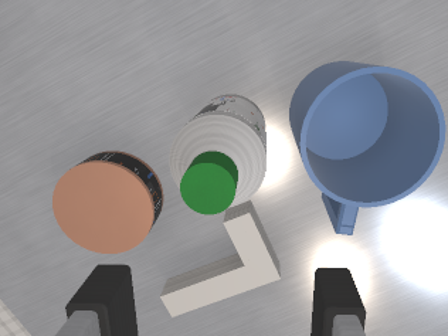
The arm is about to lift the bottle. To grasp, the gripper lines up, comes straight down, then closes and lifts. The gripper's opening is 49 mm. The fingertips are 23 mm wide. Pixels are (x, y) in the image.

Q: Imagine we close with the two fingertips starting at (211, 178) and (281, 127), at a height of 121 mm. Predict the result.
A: A finger hits the bottle on the way in.
